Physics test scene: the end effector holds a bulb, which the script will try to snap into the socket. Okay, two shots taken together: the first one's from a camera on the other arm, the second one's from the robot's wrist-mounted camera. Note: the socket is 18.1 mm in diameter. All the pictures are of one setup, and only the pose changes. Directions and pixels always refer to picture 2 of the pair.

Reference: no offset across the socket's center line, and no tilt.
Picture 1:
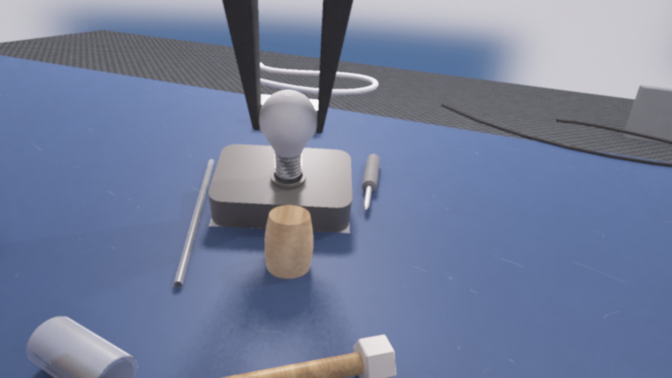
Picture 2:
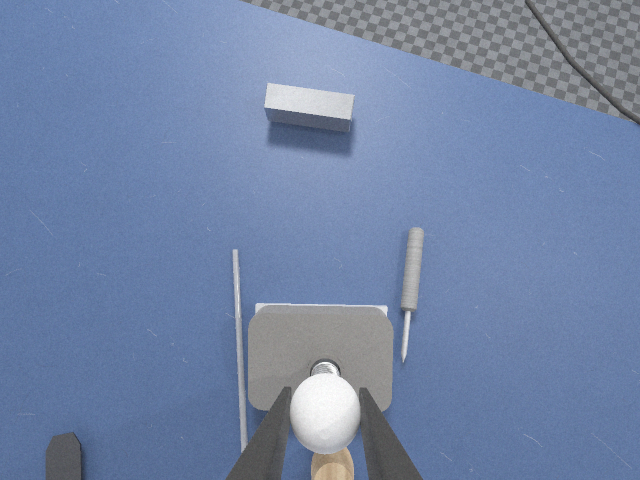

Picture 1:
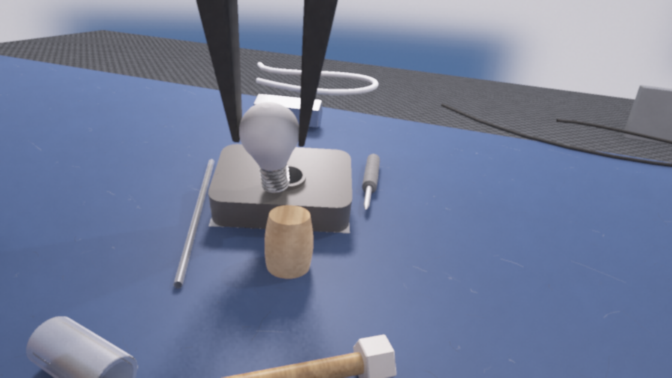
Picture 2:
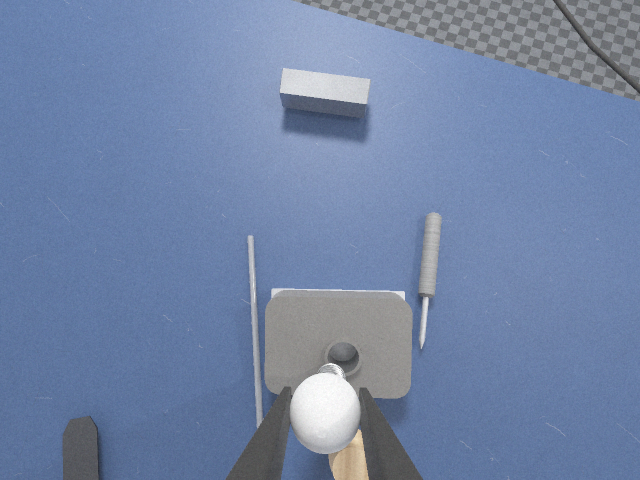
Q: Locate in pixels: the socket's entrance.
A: (343, 357)

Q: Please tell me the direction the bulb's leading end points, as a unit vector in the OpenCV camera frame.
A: [0.11, -0.01, 0.99]

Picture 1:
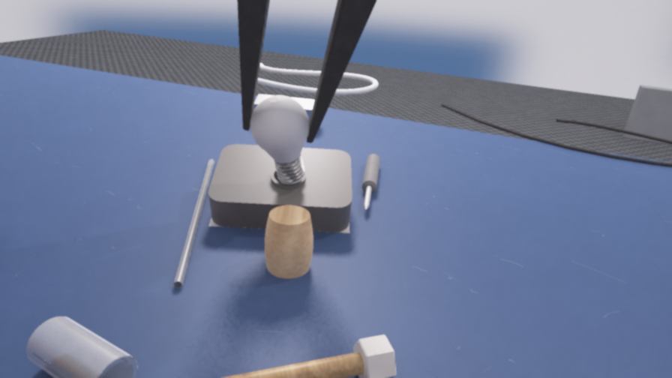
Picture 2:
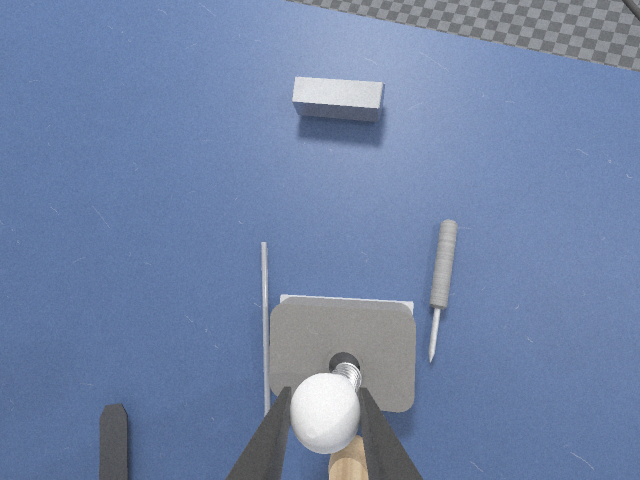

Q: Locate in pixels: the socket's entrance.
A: (344, 367)

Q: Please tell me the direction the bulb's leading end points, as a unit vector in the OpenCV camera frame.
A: [0.37, -0.06, 0.93]
